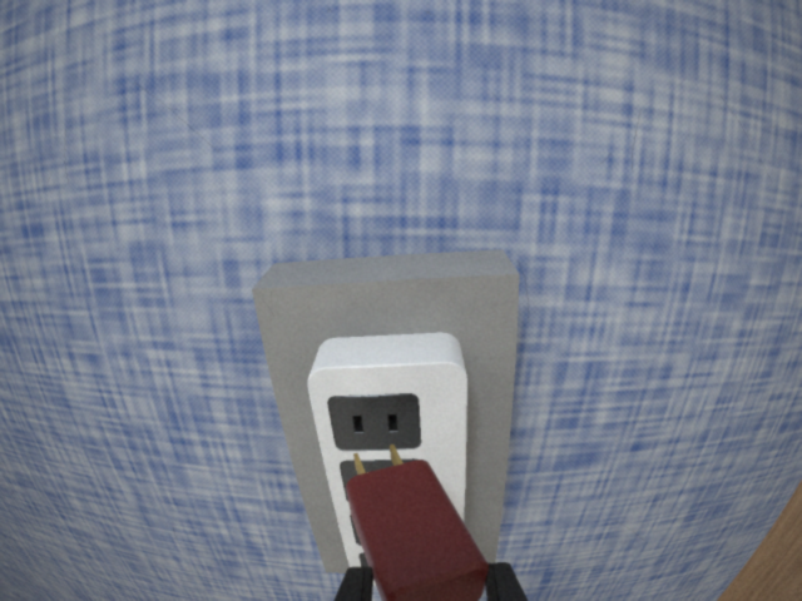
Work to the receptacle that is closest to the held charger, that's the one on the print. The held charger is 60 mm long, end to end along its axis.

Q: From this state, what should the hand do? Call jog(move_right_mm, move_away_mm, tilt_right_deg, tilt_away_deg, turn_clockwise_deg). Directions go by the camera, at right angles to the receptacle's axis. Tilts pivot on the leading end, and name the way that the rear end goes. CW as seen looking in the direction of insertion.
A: jog(-0.6, -3.0, -19, 2, -1)
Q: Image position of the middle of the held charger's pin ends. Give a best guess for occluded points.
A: (374, 454)
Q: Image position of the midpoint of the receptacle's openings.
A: (375, 424)
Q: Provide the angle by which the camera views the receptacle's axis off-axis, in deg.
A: 38°
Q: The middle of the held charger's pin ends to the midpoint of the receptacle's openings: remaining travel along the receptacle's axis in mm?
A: 13.5 mm
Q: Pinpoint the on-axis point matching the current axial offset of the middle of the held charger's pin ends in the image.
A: (372, 448)
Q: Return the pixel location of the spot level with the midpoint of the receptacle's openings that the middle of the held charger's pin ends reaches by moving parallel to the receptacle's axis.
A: (376, 430)
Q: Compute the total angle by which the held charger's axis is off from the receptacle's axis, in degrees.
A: 19°
